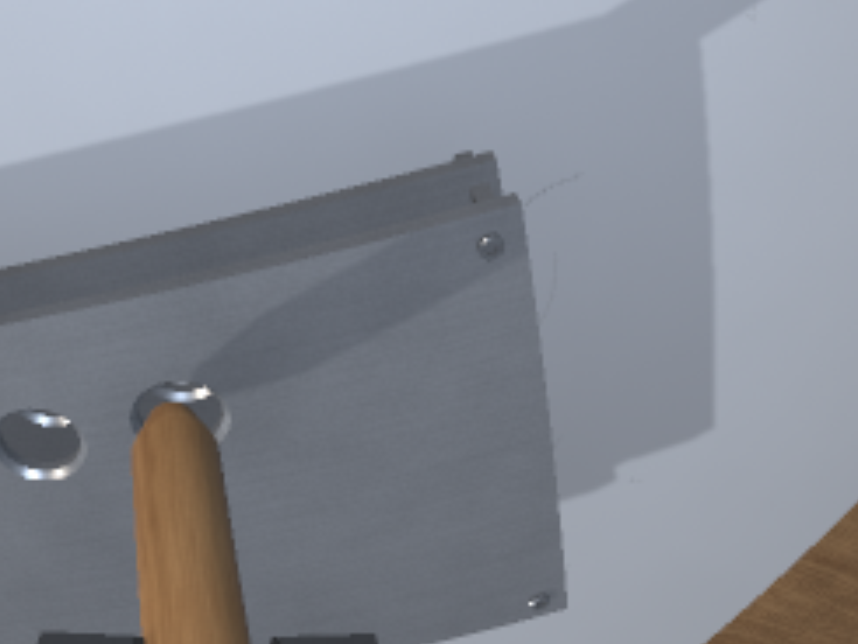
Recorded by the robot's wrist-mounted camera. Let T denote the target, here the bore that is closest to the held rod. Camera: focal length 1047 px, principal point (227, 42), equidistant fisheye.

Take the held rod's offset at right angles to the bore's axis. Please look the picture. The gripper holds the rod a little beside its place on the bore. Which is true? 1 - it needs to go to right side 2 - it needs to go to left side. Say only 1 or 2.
1
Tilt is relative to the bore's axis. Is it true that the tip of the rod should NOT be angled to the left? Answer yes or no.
yes
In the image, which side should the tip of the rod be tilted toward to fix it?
Right
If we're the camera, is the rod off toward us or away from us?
toward us
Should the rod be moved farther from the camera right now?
Yes
